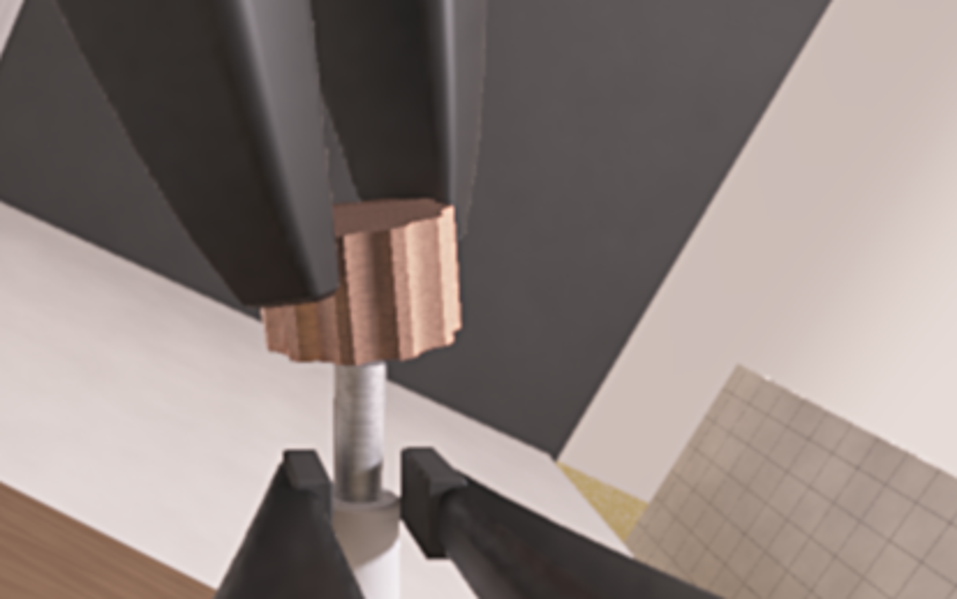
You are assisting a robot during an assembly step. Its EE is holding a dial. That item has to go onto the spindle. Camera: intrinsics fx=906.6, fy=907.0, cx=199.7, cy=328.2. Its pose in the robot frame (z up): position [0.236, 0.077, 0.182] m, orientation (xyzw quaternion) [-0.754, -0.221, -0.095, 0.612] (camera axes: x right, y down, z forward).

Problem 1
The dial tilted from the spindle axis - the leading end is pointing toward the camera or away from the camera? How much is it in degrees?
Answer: away, 8°
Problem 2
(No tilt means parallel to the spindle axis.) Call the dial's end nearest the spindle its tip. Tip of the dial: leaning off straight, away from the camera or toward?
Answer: Away
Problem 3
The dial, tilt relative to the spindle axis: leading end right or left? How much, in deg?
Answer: right, 6°
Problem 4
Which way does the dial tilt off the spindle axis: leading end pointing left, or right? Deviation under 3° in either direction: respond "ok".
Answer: right
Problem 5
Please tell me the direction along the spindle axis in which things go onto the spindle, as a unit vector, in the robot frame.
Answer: [0.44, 0.00, -0.90]
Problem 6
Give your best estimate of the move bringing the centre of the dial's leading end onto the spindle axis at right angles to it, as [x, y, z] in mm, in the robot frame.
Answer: [-0.1, 0.1, 0.0]
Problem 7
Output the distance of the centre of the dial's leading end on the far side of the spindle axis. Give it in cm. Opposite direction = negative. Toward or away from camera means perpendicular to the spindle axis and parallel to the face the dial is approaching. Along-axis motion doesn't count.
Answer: -0.01
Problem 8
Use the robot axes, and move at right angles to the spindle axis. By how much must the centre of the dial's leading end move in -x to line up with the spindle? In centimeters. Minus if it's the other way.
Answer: +0.01
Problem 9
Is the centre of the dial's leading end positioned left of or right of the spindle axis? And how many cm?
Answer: right, 0.01 cm
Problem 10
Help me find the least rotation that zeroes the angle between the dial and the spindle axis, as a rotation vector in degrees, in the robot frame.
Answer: [-7, 5, -3]
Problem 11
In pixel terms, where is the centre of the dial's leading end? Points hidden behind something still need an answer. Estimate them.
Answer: (360, 334)
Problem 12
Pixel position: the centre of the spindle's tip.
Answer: (359, 362)
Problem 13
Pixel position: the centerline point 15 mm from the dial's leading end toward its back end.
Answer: (352, 244)
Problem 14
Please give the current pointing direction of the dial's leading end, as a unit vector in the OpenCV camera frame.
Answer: [0.13, 0.95, 0.27]
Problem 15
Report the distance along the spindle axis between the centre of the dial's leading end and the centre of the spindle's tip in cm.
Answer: 0.47 cm
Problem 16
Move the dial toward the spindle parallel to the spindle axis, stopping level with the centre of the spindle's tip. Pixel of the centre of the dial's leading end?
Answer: (359, 362)
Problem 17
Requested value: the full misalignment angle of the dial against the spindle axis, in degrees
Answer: 9°
